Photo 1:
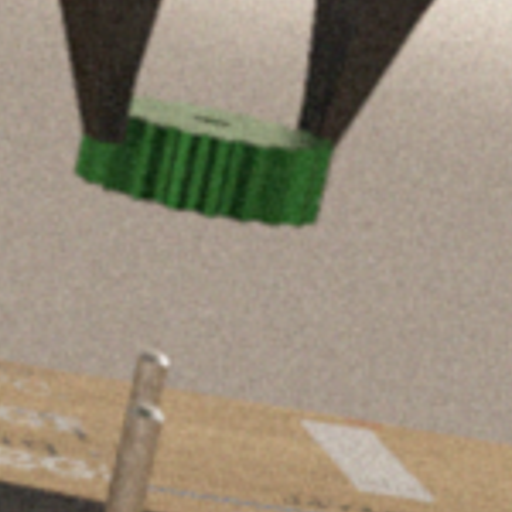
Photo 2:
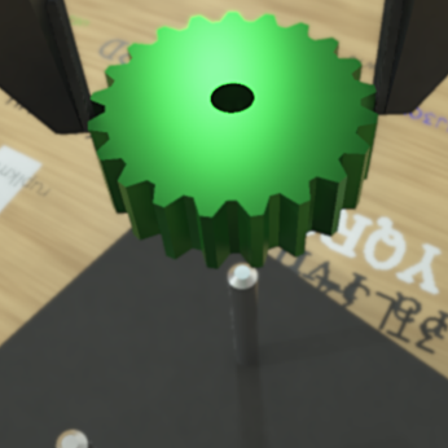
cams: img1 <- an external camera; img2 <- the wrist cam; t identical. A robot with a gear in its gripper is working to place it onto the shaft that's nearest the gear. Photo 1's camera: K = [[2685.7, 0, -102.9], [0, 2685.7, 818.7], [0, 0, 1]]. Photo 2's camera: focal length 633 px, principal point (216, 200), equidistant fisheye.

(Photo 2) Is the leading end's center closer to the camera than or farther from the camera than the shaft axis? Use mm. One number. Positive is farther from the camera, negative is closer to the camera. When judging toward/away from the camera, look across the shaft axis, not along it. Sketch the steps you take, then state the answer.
Photo 2: leading end at (235, 155), shaft at (242, 272)
Photo 1: leading end at (195, 196), shaft at (148, 406)
Let g be the gap along the axis, d the offset away from photo 2's camera, and s the offset to the right in photo 2
s ≈ 0.0 mm
In photo 2 it looks 21.3 mm out along the axis: 0.5 g + 0.86 d = 21.3
In photo 1 it looks 41.3 mm out along the axis: 0.98 g - 0.15 d - 0.15 s = 41.3
Solving: g = 42.2 mm, d = 0.2 mm
Answer: 0.2
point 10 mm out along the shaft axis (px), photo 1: (159, 357)
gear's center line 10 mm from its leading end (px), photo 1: (206, 144)
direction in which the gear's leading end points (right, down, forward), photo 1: [-0.18, 0.91, 0.37]
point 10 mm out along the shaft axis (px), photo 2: (241, 249)
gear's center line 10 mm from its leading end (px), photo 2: (233, 116)
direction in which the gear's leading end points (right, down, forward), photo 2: [0.06, 0.60, 0.80]
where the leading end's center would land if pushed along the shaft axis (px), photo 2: (242, 272)
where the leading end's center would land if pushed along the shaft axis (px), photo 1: (148, 406)
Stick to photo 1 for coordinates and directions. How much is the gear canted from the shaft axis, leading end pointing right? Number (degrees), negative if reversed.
0
